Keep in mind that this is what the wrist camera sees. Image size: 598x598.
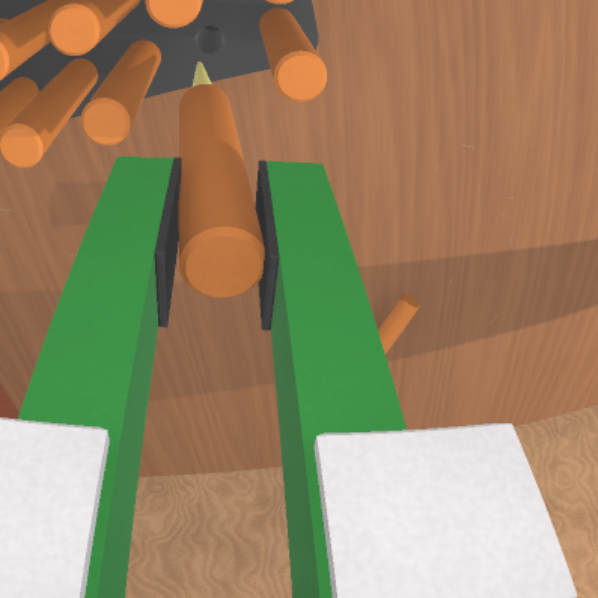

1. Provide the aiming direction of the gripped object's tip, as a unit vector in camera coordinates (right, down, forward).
[-0.09, -0.56, 0.83]

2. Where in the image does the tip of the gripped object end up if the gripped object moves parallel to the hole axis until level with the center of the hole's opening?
(202, 50)

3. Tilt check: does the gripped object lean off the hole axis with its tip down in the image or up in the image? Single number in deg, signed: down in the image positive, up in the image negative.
0

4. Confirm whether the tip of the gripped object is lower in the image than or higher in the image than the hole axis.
lower

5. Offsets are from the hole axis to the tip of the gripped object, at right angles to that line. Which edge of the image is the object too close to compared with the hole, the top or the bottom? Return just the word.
bottom

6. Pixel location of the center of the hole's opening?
(209, 39)

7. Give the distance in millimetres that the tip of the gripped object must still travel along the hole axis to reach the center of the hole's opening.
Hard to tell from nearly end-on: probably 9 to 30 mm. A look from the side would settle it.

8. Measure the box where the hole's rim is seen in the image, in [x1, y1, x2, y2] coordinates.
[195, 25, 224, 53]

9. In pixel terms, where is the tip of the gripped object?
(199, 63)

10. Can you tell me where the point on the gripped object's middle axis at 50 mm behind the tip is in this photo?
(205, 113)

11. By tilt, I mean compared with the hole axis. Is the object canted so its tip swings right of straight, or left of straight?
Left

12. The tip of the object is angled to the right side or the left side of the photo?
It is angled to the left side.

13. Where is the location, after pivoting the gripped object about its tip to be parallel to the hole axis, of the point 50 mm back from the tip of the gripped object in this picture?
(189, 112)

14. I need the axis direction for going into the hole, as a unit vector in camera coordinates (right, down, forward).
[-0.01, -0.55, 0.83]

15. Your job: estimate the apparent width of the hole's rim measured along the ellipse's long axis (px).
29 px

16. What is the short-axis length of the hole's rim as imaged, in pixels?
28 px
